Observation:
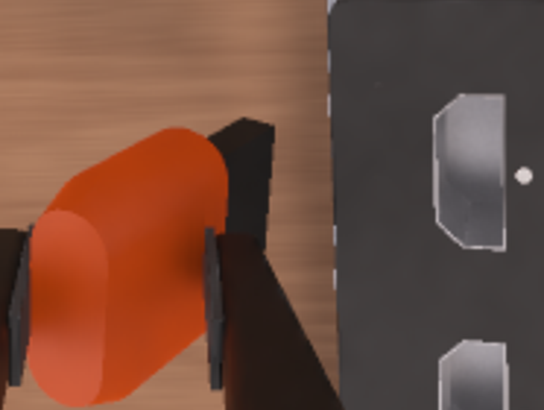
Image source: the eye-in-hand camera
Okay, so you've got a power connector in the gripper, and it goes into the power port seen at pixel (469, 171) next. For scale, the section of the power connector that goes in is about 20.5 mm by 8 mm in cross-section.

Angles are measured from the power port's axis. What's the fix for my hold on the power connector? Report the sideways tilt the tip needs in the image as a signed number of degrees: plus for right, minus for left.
-14°

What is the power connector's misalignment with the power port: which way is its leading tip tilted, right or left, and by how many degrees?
Right, 14 degrees

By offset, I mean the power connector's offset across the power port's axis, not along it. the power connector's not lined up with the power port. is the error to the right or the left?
to the left

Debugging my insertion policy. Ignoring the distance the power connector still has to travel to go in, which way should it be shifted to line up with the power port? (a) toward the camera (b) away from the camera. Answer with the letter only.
a

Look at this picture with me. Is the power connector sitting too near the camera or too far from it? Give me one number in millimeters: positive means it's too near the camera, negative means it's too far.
-10.4 mm

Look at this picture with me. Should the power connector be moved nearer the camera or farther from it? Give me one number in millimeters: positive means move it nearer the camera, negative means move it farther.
+10.4 mm

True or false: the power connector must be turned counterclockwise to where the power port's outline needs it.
True
